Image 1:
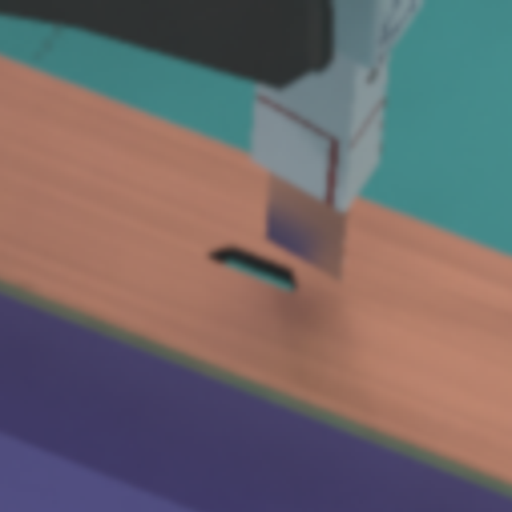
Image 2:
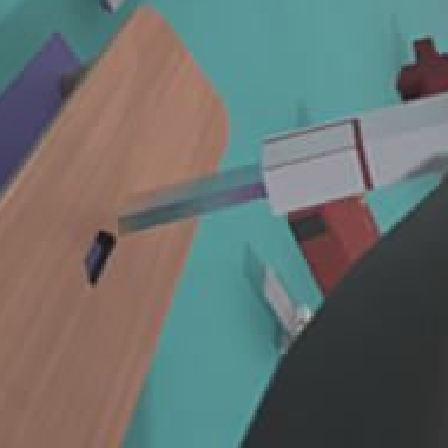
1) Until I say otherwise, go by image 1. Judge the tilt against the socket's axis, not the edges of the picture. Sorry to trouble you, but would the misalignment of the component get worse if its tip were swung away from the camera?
Yes
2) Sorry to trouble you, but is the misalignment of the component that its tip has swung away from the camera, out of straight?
Yes
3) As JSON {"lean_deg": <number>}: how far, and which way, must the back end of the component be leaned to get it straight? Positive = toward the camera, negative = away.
{"lean_deg": -20}
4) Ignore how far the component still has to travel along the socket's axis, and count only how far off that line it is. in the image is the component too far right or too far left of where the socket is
too far right
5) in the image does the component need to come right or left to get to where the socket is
left
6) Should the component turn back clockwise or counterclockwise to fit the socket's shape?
counterclockwise
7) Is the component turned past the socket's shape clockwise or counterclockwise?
clockwise
